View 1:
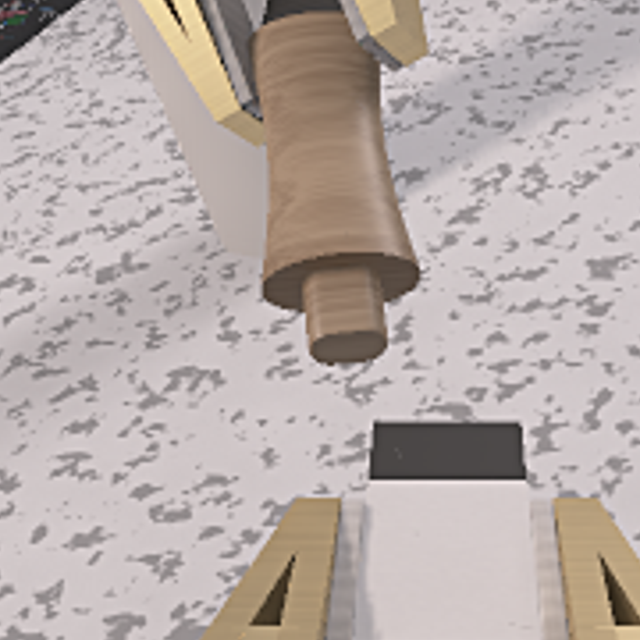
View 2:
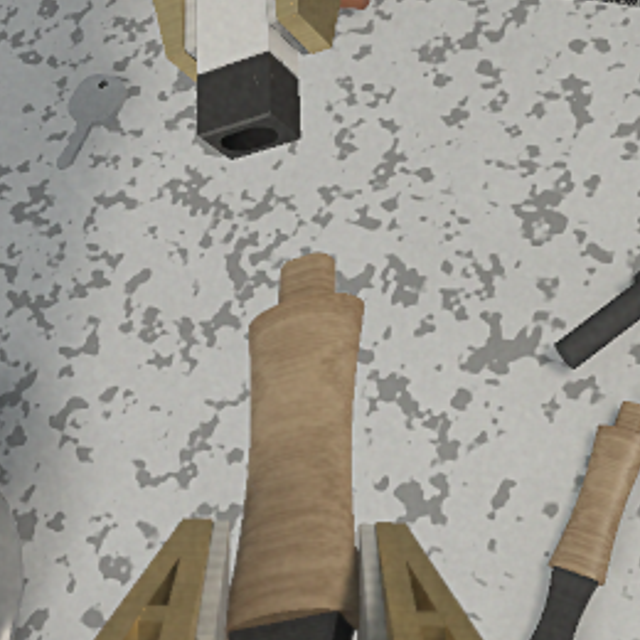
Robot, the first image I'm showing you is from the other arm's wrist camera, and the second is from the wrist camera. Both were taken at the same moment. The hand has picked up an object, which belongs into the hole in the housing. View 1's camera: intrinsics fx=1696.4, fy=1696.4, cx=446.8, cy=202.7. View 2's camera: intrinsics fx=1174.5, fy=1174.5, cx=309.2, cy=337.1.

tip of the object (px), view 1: (348, 348)
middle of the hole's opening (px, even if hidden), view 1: (447, 467)
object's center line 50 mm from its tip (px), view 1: (316, 57)
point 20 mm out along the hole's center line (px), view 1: (447, 370)
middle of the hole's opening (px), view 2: (249, 139)
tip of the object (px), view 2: (308, 266)
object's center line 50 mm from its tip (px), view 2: (292, 599)
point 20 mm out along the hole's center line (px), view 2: (251, 265)
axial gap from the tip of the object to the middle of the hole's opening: 23 mm
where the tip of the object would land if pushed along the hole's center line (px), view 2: (302, 118)
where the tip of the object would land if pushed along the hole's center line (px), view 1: (333, 454)
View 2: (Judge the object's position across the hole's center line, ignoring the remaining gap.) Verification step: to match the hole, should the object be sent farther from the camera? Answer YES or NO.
YES
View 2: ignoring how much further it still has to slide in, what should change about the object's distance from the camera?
make it farther
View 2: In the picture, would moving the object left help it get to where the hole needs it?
Yes
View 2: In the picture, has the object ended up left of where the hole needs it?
No
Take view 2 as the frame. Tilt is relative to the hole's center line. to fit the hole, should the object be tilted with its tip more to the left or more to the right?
left
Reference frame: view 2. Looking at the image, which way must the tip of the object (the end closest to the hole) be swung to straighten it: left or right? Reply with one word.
left
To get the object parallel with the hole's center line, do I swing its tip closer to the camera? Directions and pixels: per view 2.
yes
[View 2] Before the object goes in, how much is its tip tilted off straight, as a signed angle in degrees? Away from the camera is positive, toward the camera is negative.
+22°
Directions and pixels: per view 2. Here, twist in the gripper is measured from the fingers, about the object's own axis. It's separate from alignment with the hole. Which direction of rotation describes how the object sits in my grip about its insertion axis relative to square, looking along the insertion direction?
Counterclockwise
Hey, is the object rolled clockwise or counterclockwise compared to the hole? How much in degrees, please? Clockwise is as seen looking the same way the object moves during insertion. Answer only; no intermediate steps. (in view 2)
clockwise, 3°
